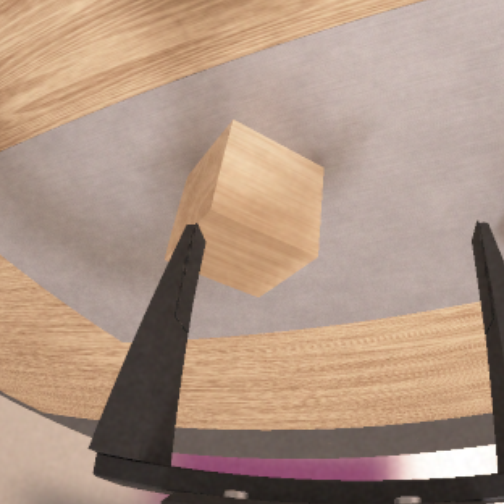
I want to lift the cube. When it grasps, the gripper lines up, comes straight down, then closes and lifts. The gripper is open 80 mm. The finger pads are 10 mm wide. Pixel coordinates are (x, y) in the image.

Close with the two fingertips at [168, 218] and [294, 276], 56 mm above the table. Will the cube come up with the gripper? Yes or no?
Yes
